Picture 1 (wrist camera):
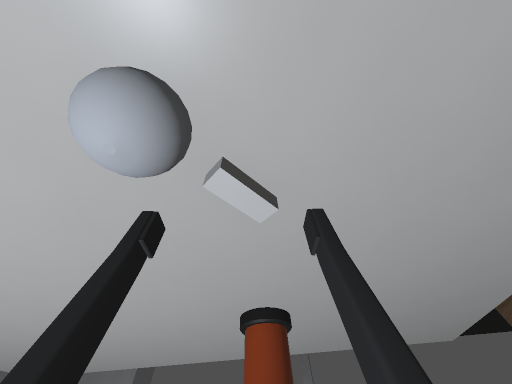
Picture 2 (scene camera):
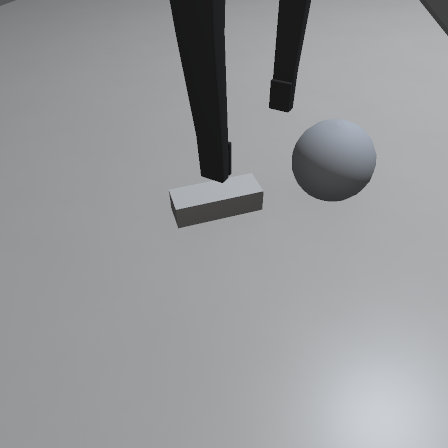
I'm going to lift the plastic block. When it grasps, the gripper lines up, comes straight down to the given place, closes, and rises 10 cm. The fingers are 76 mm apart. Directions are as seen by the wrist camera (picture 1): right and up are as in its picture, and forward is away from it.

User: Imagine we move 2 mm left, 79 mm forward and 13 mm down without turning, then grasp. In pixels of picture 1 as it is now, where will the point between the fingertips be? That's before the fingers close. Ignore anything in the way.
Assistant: (241, 220)

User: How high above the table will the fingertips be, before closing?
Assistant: 8 mm

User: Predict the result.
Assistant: A finger catches its edge, and pushes it aside.
